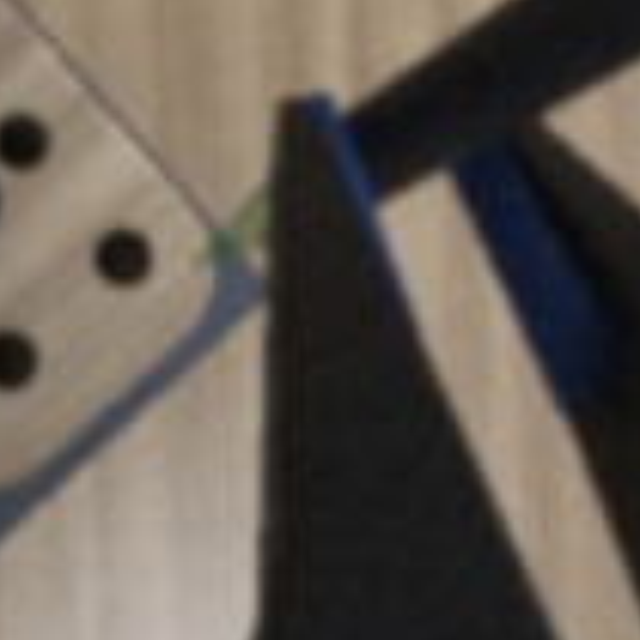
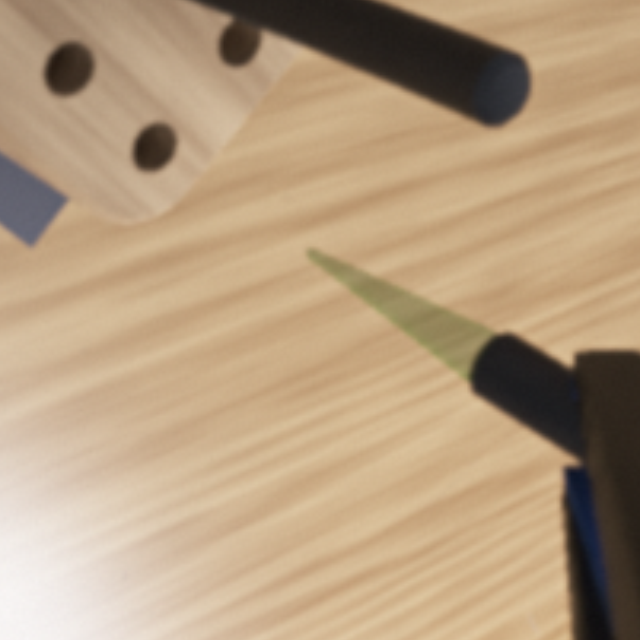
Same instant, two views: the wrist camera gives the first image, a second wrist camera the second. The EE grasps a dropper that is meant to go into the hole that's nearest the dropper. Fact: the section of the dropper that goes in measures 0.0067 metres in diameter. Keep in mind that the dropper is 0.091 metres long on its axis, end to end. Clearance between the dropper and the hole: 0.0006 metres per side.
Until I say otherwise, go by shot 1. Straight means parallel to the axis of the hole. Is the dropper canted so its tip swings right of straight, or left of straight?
Left

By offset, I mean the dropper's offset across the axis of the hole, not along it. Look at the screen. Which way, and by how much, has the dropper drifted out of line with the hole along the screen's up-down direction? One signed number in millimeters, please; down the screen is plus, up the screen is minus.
+2 mm

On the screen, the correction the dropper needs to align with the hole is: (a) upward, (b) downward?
(a) upward

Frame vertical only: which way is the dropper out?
Toward the bottom

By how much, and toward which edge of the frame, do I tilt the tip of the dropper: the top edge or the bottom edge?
10.8° toward the top edge

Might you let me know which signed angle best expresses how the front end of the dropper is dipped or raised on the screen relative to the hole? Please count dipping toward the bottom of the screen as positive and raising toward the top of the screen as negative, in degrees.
+10.8°

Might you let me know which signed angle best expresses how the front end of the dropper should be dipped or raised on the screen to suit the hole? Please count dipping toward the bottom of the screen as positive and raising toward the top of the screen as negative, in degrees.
-10.8°
